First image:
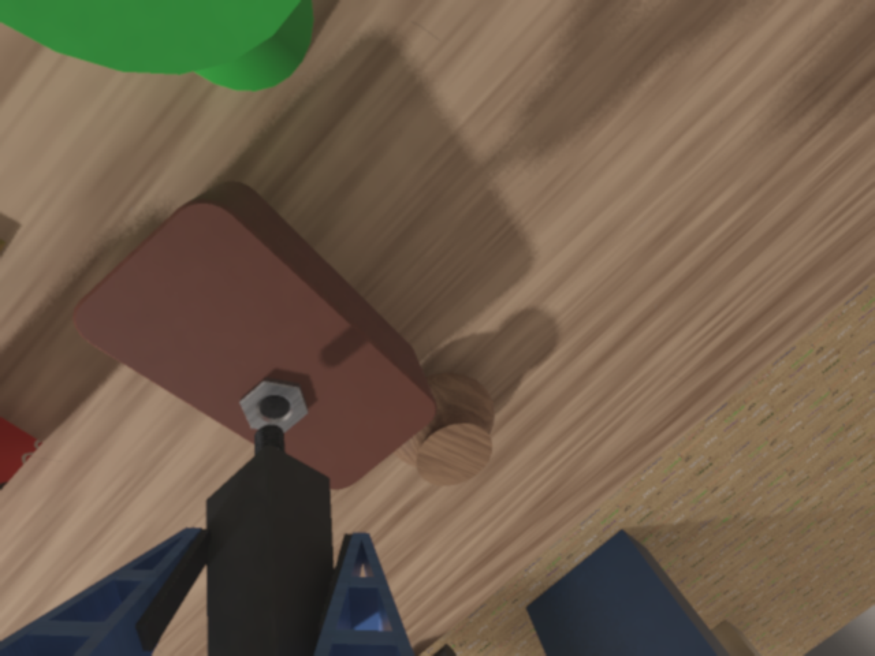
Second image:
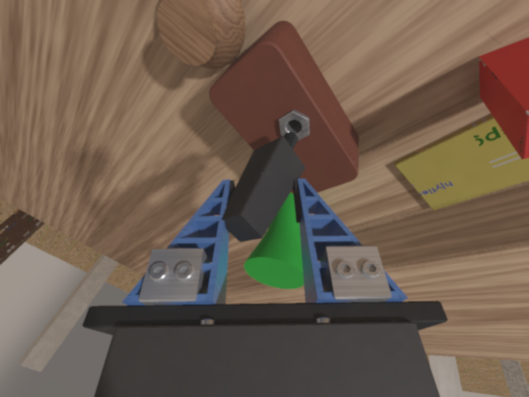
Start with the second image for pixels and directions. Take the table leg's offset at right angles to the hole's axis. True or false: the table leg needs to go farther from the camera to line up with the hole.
True

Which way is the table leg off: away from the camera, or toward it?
toward

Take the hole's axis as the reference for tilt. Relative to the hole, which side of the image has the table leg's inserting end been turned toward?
Right

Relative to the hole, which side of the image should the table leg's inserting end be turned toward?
Left

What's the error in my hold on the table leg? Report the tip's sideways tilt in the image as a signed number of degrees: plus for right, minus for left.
6.6°
